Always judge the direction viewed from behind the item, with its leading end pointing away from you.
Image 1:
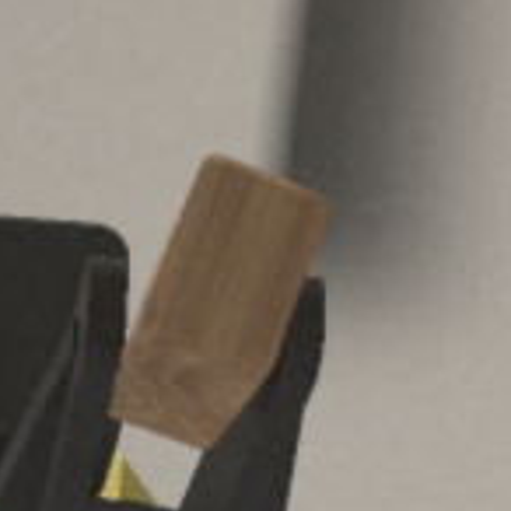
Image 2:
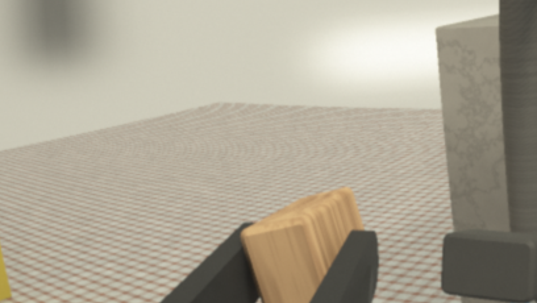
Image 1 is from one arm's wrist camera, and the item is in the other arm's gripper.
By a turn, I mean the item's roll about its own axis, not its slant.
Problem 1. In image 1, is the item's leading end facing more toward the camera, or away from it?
toward
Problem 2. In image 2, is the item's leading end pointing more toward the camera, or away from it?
away
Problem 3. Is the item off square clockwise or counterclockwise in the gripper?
counterclockwise
